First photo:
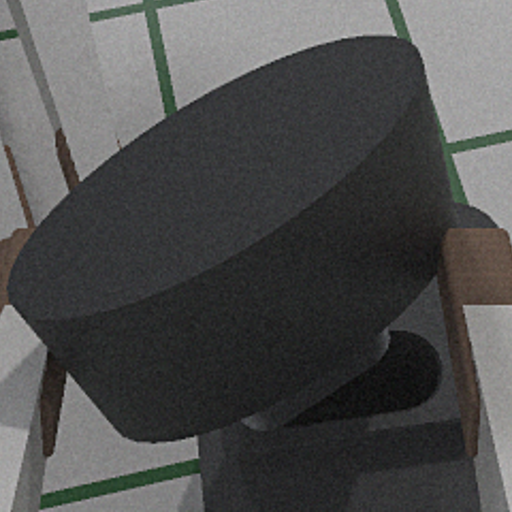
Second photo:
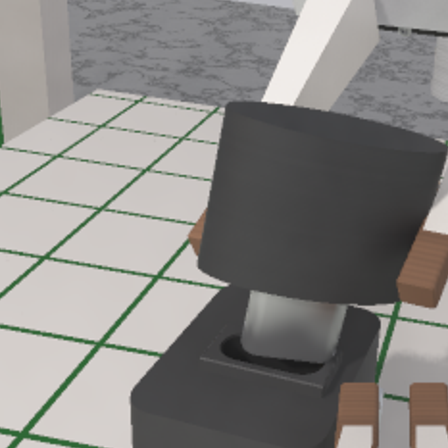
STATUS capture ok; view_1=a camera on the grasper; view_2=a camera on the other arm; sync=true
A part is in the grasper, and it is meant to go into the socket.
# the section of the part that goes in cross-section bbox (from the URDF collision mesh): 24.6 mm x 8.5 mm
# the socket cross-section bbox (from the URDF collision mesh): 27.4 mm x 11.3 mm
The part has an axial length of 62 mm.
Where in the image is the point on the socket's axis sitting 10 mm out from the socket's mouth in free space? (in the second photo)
x=273, y=321

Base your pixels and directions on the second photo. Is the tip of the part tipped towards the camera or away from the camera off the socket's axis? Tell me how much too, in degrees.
Towards, 1 degree

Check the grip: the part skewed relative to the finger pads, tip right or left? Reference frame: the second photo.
Left

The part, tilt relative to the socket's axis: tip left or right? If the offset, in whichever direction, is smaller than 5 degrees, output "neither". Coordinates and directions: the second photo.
Left

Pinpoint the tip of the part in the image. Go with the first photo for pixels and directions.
x=314, y=371

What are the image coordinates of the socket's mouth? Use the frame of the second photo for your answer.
x=272, y=353

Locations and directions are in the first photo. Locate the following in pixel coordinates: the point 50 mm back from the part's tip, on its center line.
x=242, y=220

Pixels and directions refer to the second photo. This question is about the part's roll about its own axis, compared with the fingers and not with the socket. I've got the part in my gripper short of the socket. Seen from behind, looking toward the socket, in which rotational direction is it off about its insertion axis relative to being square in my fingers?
Counter-clockwise

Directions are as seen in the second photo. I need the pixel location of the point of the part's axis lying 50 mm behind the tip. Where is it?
x=329, y=175

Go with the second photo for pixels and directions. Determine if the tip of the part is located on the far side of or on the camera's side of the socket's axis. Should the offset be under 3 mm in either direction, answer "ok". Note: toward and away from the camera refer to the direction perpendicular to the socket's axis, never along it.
ok

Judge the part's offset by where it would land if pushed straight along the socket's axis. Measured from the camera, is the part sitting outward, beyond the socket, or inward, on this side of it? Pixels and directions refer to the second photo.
Inward

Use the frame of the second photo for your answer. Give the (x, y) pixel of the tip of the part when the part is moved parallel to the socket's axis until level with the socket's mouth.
x=287, y=357

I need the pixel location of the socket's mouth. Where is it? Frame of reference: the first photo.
x=344, y=378

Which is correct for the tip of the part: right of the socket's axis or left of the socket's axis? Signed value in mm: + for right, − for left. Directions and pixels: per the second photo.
+3.8

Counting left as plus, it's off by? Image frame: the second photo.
-3.8 mm

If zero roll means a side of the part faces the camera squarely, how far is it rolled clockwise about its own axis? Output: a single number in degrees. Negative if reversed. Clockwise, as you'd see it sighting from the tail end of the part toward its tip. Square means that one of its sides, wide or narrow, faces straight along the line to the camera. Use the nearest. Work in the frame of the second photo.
-10

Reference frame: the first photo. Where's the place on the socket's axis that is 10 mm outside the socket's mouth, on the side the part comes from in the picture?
x=342, y=346

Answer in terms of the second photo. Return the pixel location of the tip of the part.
x=287, y=350

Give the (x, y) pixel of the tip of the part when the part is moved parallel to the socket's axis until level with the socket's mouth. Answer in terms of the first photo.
x=314, y=379

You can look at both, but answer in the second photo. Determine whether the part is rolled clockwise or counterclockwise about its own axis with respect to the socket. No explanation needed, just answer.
Counterclockwise

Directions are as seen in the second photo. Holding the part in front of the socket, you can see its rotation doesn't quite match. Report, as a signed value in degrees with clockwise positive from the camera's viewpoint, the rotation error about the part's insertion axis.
-22 degrees

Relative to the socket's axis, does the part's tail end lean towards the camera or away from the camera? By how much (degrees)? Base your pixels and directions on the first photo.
Towards, 5 degrees

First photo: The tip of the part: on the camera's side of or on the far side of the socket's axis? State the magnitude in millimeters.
Far side, 0.2 mm
